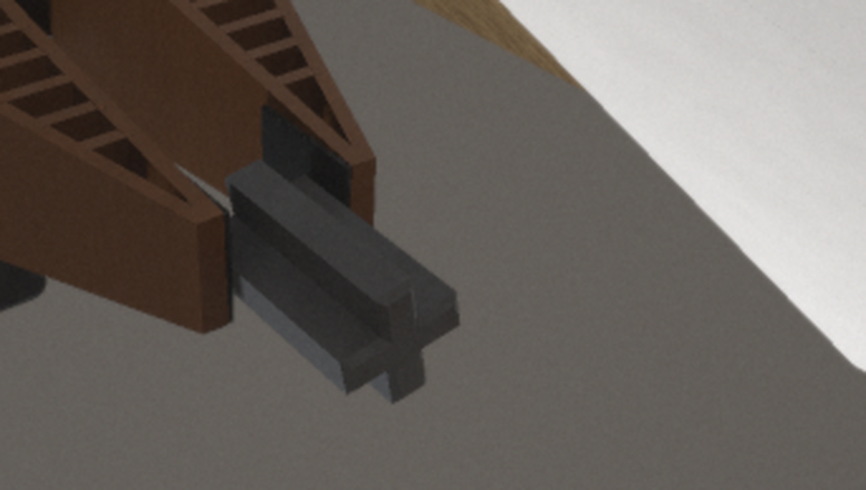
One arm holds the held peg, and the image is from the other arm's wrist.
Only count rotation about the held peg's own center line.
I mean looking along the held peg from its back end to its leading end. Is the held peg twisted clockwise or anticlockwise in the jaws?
clockwise

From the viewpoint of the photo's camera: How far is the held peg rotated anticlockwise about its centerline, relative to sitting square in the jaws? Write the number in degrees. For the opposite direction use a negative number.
11.0
